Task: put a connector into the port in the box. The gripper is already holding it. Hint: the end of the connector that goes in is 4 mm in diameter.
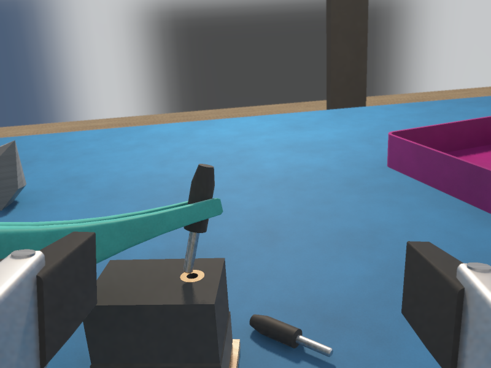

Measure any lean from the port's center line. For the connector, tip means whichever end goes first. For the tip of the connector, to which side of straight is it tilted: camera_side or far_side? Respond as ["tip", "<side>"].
["tip", "camera_side"]
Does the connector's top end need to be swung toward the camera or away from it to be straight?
The top end needs to be swung toward the camera.
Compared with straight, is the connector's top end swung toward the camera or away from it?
The top end is swung away from the camera.
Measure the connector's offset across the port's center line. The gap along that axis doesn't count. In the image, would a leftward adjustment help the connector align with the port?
No
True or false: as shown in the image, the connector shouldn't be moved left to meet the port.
True
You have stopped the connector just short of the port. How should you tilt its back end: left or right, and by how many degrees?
Left, 15°
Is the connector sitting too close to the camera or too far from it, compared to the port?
Too close
